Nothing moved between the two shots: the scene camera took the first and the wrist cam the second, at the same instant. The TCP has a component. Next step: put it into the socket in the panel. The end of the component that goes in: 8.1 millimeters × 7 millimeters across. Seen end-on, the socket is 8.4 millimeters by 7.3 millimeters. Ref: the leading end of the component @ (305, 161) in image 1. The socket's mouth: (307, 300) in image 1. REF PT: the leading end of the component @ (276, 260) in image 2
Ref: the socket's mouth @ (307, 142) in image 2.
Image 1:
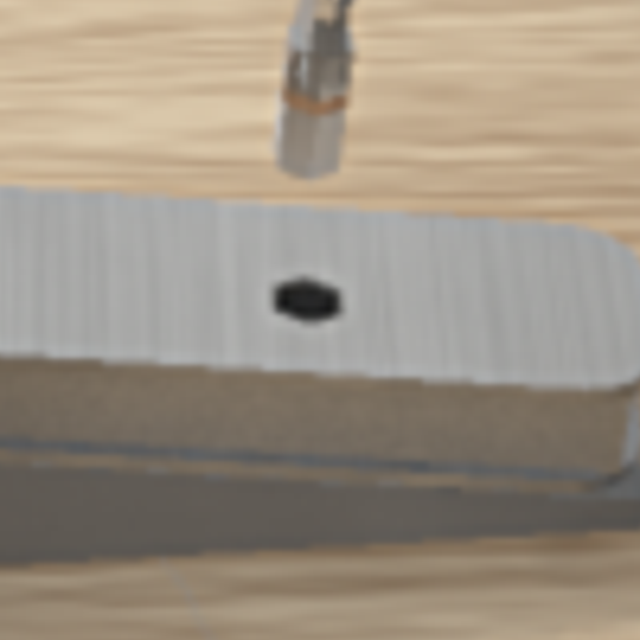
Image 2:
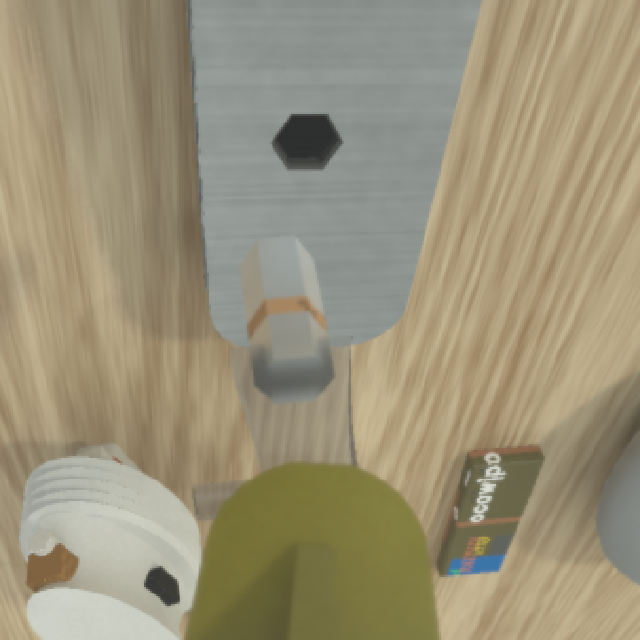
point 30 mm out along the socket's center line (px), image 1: (336, 86)
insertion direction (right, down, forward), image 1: [-0.18, 0.79, 0.59]
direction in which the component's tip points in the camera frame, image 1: [-0.18, 0.79, 0.59]
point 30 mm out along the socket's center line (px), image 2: (341, 317)
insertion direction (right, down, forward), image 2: [-0.14, -0.85, 0.50]
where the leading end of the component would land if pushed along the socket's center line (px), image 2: (255, 121)
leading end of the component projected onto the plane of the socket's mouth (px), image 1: (282, 333)
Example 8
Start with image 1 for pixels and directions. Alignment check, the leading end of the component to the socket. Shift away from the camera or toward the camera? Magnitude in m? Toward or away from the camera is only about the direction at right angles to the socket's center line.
away, 0.0070 m
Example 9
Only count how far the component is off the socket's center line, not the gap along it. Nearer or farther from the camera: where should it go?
farther
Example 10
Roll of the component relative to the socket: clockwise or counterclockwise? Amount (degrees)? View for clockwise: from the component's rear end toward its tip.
counterclockwise, 3°
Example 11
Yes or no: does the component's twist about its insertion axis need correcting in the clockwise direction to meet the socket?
Yes
